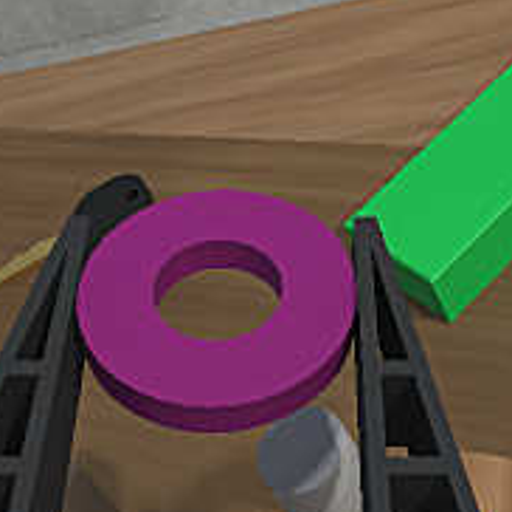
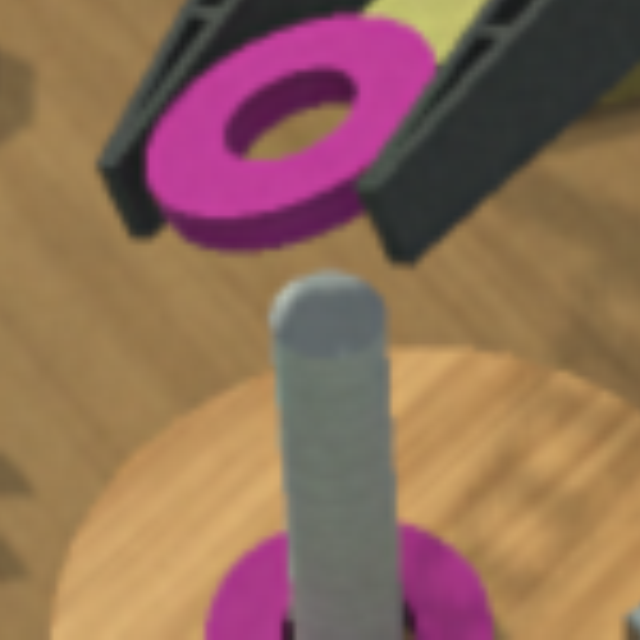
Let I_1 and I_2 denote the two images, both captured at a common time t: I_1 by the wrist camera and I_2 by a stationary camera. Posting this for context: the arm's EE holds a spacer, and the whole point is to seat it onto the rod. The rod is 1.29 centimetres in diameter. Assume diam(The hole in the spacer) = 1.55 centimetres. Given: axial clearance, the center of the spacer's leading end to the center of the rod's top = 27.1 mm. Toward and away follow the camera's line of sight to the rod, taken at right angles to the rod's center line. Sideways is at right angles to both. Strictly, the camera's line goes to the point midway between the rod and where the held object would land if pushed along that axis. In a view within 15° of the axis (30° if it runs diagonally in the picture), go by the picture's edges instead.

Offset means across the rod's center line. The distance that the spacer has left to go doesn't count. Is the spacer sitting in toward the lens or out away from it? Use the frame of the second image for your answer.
in

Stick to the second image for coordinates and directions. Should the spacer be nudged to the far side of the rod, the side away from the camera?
Yes

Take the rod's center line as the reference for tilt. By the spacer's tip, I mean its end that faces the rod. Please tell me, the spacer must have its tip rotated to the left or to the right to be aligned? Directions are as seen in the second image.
To the left.

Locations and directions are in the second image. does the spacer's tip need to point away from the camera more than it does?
yes
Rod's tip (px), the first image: (300, 448)
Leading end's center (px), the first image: (219, 316)
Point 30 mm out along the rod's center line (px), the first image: (208, 314)
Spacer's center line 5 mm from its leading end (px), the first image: (217, 288)
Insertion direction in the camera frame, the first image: [0.37, 0.73, 0.58]
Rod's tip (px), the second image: (328, 315)
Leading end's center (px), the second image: (307, 151)
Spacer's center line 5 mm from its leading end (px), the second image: (290, 114)
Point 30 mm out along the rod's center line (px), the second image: (315, 121)
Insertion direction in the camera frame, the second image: [0.03, 0.82, 0.57]
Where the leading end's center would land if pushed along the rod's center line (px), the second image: (319, 326)
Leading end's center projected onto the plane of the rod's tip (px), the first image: (300, 437)
